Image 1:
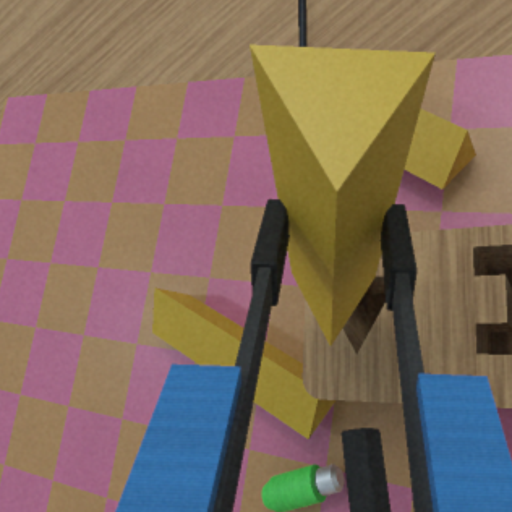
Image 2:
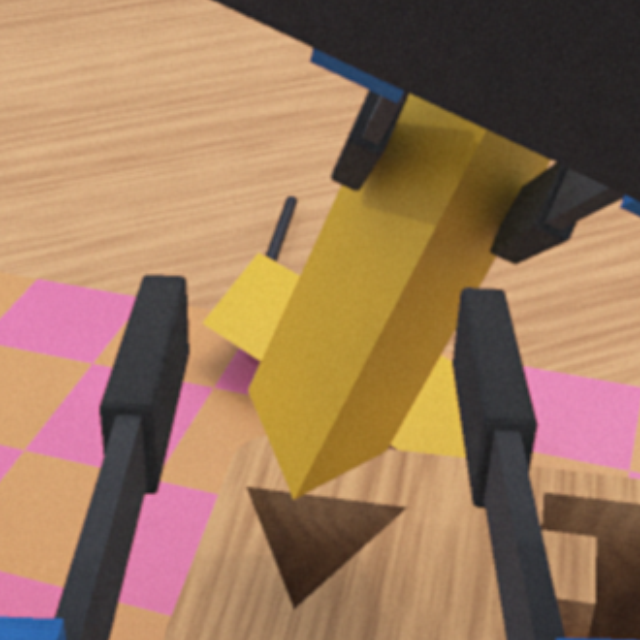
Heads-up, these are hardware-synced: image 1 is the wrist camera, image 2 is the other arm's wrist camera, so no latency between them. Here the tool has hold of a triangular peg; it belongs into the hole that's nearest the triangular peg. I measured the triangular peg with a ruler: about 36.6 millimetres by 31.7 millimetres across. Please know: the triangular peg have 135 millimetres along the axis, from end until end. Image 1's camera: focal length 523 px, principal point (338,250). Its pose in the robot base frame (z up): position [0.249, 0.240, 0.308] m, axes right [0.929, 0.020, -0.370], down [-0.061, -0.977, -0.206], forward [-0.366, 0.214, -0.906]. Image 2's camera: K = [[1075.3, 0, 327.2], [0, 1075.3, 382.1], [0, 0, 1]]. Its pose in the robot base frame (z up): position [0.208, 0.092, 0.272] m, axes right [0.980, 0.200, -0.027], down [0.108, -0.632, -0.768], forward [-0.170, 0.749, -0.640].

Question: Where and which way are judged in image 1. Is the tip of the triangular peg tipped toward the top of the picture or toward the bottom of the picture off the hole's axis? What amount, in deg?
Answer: 16 degrees down

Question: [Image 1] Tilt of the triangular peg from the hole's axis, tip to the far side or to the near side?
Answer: Far side

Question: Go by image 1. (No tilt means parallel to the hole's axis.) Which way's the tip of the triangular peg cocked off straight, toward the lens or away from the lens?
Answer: Away

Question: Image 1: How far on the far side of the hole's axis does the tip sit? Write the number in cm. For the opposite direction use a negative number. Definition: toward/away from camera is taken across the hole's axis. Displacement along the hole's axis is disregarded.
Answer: -0.07

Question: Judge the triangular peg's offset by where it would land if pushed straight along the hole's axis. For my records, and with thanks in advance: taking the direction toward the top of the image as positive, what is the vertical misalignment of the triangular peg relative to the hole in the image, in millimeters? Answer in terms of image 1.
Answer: -1.7 mm

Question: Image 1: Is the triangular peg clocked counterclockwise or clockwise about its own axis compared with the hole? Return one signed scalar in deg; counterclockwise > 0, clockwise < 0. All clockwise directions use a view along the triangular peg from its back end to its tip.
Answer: 1
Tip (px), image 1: (332,298)
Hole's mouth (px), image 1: (357,302)
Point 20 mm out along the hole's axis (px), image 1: (342,297)
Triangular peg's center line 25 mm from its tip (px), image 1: (333,279)
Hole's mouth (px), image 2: (316,531)
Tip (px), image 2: (310,445)
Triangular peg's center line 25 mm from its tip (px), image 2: (352,362)
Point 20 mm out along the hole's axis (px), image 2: (313,475)
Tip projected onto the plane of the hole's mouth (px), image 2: (314,537)
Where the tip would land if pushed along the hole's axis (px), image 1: (357,306)
